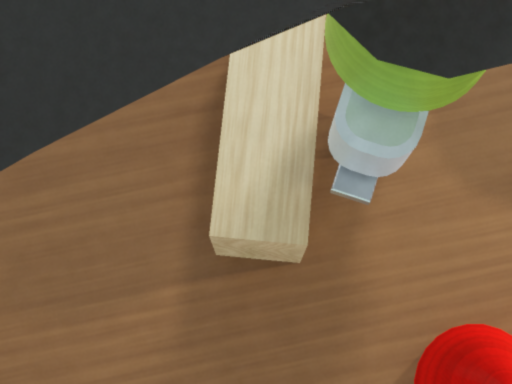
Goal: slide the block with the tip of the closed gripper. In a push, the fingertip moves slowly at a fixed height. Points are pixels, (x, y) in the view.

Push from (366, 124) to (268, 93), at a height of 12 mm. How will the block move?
It slides, and turns counterclockwise by about 30° (seen from above).
